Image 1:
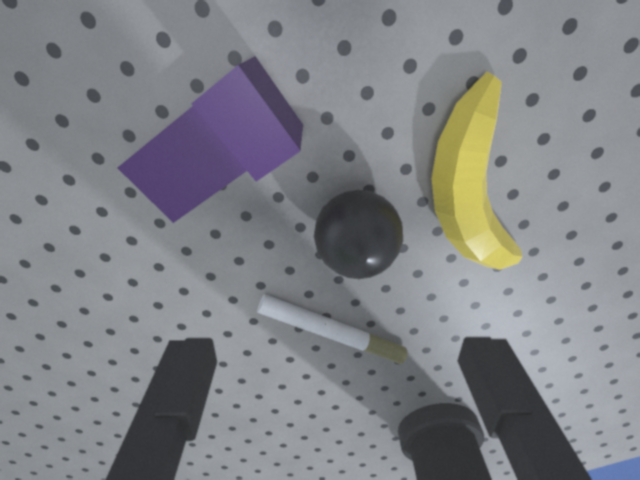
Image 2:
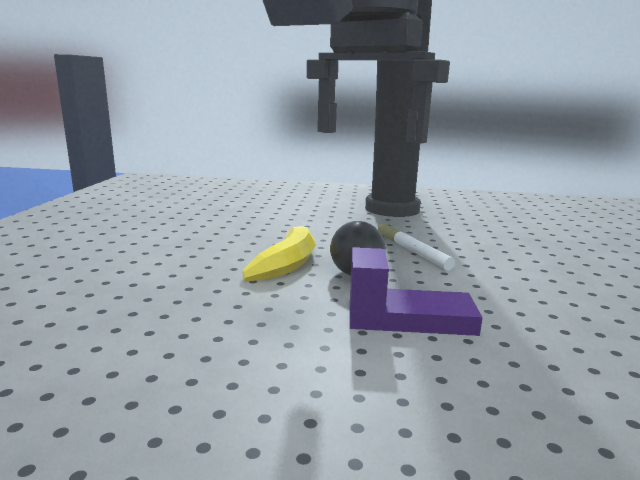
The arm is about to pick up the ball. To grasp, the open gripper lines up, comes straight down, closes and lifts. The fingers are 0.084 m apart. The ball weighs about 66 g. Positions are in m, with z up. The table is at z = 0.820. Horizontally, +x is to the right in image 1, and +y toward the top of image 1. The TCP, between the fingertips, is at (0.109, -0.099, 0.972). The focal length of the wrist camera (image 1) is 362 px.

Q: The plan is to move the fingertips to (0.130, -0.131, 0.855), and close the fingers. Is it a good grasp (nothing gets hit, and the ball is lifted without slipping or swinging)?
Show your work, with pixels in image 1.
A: Open fingertips: (296, 247) and (422, 247)
Their height above the table: 0.035 m
Way in: clear.
The fingers overlap it by 0.024 m from their tips.
Width at the pads: 0.056 m
Once gripped, the pads press on it about 15° from head-on.
Weight: about 66 g
Center of mass: (358, 234), 0.007 m horizontally from the middle of where it's gripped
The pads can hold that.
Answer: Yes
